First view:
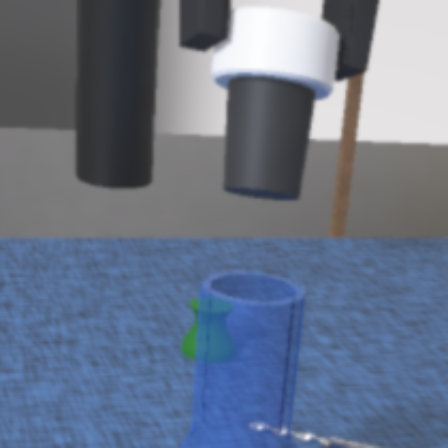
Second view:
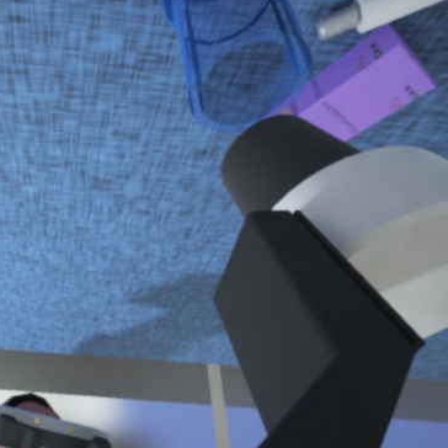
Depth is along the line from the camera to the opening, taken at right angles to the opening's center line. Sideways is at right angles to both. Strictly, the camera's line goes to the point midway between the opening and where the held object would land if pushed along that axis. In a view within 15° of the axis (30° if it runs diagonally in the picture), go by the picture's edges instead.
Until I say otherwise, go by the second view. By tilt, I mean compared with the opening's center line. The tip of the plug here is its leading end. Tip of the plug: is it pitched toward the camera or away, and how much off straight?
Away, 11°
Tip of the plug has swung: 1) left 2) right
1
